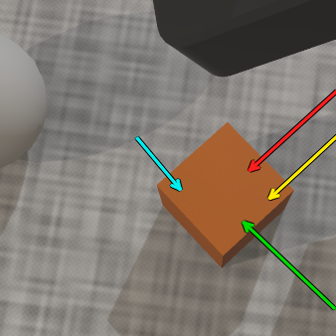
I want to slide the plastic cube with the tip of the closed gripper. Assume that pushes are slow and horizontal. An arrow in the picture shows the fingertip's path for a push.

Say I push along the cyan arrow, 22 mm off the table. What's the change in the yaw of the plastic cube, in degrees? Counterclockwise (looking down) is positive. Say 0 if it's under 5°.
28
